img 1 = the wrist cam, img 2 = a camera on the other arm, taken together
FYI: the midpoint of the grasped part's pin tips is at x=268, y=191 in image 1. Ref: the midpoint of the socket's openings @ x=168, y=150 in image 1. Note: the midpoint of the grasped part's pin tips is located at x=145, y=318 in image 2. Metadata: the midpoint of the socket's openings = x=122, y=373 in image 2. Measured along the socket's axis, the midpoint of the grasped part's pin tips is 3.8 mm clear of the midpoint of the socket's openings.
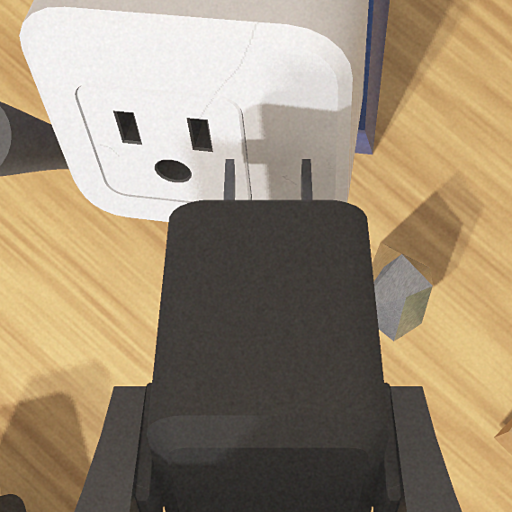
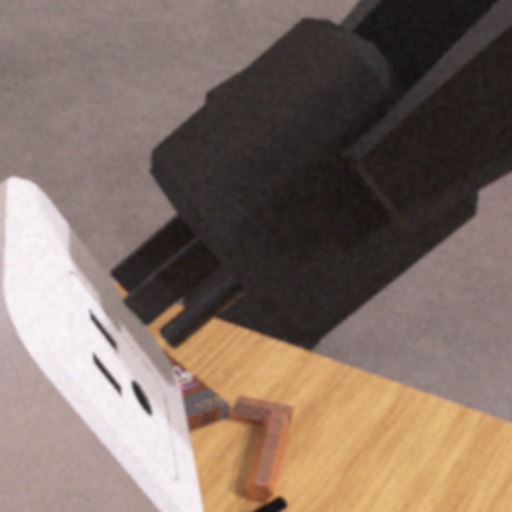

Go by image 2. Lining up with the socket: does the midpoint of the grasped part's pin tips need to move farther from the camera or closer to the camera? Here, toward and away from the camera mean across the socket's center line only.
closer

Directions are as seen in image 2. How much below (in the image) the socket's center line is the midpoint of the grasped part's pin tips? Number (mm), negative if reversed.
-6.2

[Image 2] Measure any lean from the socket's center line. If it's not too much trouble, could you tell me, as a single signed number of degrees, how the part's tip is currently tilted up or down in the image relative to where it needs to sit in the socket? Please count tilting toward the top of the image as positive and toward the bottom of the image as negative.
-10°

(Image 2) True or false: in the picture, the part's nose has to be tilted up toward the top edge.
True

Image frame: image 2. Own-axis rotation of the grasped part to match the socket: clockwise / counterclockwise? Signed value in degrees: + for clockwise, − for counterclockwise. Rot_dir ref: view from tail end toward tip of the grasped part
-2

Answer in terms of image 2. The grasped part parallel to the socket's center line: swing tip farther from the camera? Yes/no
yes

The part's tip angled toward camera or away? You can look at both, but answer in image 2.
toward
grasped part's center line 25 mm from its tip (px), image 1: x=268, y=310
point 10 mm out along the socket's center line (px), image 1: x=154, y=196
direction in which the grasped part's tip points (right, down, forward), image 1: [0.00, -0.76, 0.65]
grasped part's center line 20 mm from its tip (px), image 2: x=234, y=244
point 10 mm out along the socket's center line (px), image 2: x=175, y=344
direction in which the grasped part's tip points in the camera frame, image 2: [-0.75, 0.63, 0.20]
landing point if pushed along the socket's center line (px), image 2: x=127, y=329
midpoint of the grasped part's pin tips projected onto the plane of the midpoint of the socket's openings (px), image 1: x=271, y=174

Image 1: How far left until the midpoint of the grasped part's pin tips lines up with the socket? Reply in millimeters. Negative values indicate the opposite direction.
18.6

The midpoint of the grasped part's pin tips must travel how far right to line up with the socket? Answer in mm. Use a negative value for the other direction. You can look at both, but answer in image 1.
-18.6

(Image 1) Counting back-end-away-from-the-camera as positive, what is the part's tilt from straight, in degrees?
-8 degrees

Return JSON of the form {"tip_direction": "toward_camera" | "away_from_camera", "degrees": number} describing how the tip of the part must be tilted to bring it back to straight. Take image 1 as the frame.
{"tip_direction": "toward_camera", "degrees": 8}

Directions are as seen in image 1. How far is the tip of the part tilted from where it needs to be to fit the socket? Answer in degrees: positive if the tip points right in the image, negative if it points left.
-8°
